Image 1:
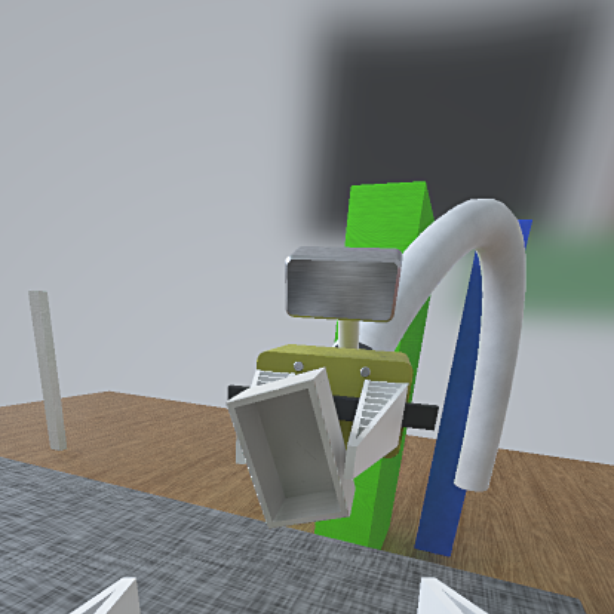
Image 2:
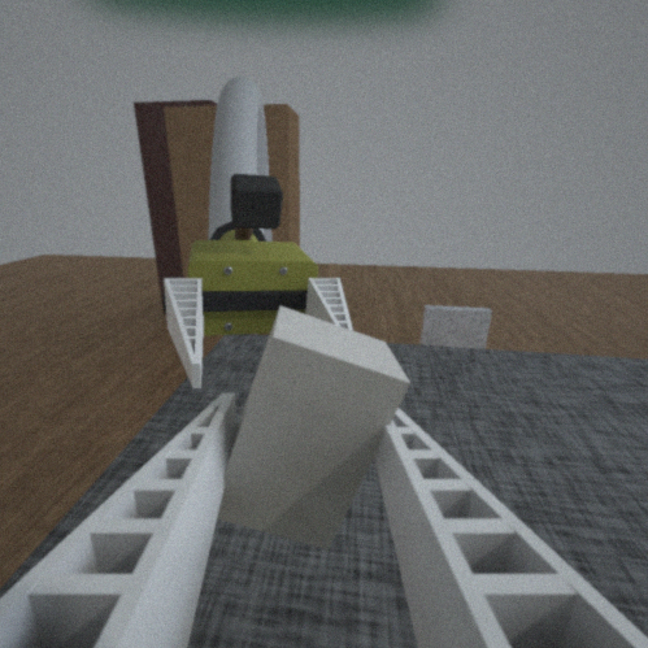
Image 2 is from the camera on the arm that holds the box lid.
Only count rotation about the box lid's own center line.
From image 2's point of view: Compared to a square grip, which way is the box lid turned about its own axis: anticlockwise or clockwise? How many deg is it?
clockwise, 20°

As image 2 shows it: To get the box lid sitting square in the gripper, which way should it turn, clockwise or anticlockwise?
anticlockwise
